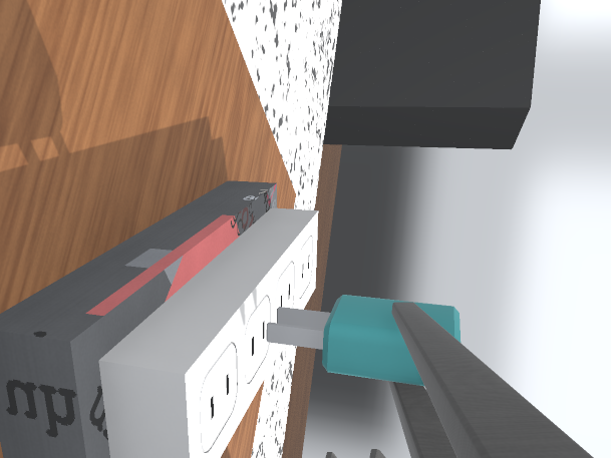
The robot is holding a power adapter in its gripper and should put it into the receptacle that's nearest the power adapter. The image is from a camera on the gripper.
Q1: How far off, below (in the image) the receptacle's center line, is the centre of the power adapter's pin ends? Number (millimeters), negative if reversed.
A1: -5.4
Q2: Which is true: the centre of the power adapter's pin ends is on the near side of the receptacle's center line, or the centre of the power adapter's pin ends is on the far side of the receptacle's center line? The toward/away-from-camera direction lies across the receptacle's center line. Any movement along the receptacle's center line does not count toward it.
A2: near side
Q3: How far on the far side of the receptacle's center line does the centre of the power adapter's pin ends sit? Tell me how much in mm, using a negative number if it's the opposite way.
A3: -8.9
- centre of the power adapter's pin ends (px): (272, 323)
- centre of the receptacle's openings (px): (258, 338)
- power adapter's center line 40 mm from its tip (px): (399, 339)
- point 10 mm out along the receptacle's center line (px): (286, 341)
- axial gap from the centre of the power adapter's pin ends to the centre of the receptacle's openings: 6.4 mm
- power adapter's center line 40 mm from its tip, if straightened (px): (399, 339)
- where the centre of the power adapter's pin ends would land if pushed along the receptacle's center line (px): (253, 321)
